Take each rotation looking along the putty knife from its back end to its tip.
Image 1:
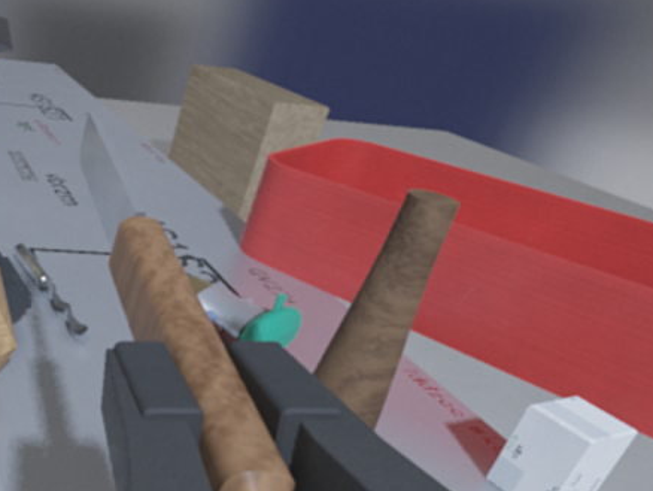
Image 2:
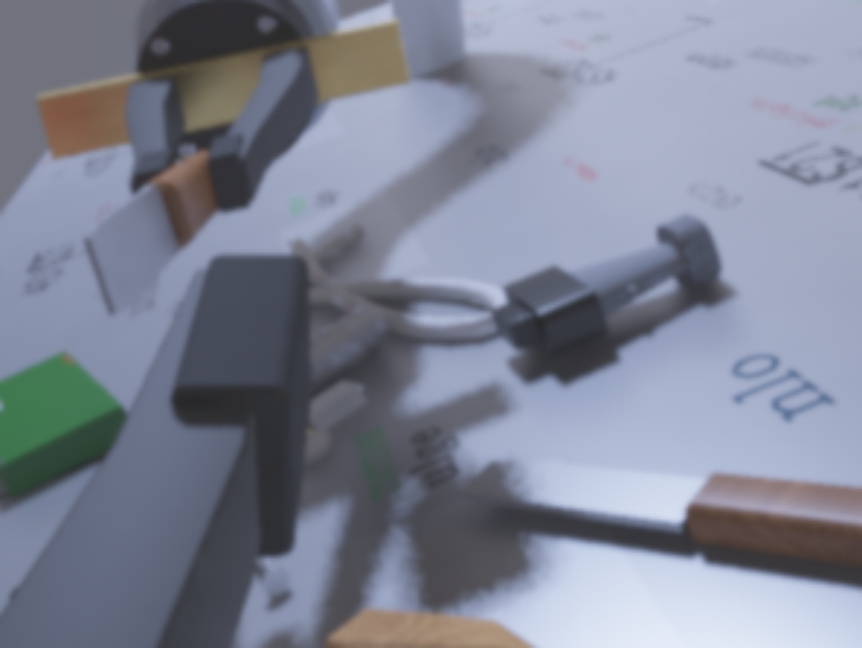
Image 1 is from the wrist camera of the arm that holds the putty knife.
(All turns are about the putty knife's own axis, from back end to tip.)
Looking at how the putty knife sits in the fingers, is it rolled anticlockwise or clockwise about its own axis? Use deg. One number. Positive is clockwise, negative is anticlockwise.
7
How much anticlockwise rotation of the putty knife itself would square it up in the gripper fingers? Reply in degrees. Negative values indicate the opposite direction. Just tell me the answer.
7
